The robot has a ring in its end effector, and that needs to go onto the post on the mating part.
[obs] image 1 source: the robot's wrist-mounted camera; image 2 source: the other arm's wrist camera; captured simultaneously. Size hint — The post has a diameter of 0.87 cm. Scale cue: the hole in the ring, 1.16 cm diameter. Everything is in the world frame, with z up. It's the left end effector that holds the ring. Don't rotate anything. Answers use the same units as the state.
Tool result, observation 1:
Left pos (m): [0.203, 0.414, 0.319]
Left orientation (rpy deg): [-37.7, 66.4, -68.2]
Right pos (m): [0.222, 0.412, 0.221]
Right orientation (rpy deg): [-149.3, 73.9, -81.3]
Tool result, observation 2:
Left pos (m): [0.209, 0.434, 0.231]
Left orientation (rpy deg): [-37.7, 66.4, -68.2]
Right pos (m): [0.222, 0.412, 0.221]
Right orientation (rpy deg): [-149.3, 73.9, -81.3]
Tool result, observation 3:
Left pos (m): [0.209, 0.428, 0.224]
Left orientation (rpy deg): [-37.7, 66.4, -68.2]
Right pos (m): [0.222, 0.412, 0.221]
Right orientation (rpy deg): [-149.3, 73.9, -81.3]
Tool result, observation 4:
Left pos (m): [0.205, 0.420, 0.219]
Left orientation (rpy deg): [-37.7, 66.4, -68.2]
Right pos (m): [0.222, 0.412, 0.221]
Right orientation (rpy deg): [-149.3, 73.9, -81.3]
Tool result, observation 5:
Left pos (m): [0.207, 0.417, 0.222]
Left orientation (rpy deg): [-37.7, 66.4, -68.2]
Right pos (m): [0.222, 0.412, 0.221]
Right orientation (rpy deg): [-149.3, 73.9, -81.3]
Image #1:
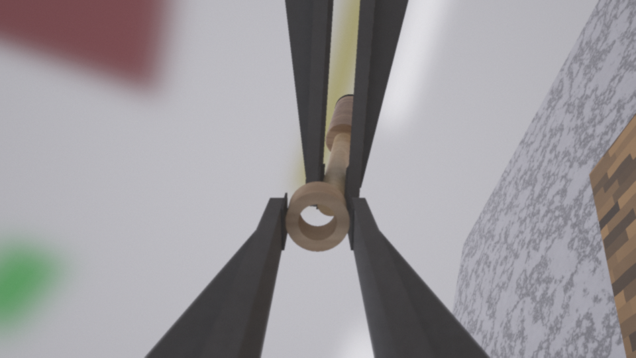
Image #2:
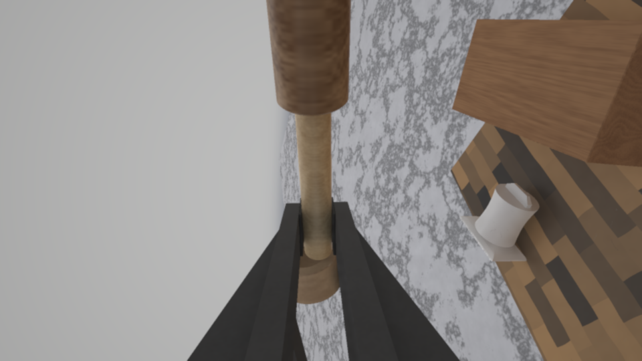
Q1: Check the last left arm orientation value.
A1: [-37.7, 66.4, -68.2]
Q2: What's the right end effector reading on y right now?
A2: 0.412 m
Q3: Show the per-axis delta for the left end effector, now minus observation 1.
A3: [0.004, 0.003, -0.097]
